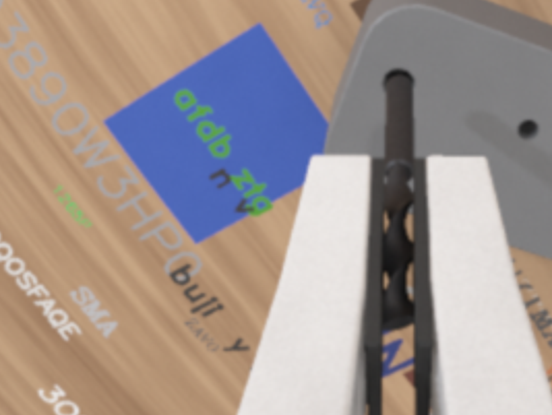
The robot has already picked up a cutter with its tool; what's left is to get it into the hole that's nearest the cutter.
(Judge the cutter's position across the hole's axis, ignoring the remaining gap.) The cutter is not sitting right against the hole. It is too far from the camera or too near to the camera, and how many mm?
Too near to the camera, by 3 mm.
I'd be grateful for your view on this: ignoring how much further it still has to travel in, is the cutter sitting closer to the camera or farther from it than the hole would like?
closer
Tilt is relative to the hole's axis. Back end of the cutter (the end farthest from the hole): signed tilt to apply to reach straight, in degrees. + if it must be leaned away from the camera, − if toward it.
-11°
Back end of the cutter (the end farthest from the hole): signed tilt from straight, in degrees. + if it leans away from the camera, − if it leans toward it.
11°
